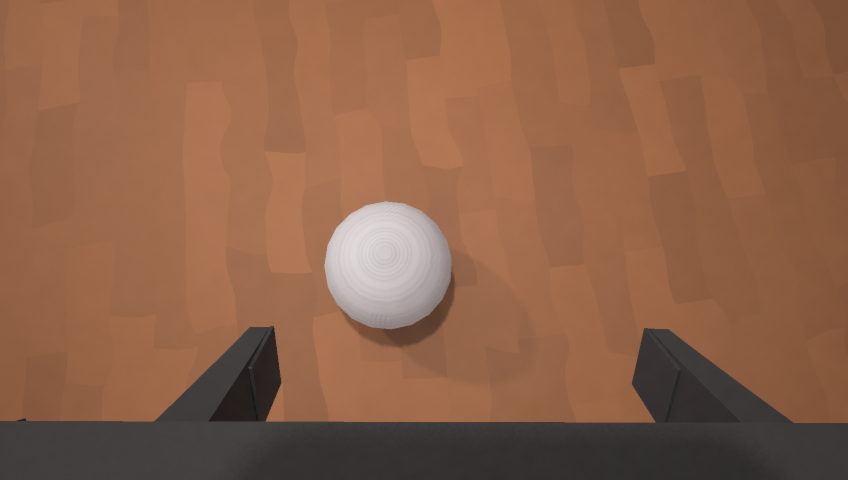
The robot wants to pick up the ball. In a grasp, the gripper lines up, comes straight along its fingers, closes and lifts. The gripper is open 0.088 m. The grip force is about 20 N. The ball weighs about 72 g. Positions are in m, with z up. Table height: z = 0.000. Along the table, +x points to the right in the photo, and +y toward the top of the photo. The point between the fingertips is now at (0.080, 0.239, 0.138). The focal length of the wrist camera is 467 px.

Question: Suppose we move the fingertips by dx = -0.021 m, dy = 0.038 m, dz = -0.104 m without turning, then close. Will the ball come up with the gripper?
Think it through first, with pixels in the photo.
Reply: Open fingertips: (302, 268) and (486, 269)
Their height above the table: 0.034 m
Way in: clear.
The fingers overlap it by 0.026 m from their tips.
Width at the pads: 0.060 m
Once gripped, the pads press on it about 10° from head-on.
Weight: about 72 g
Center of mass: (388, 265)
The pads can hold that.
Answer: Yes

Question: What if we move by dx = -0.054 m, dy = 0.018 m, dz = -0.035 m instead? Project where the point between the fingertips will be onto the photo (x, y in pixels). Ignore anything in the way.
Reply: (281, 296)

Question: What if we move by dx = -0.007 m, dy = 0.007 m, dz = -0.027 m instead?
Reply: (427, 331)

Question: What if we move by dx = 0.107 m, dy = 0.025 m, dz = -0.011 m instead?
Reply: (830, 264)

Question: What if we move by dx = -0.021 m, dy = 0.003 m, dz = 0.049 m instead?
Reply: (343, 340)
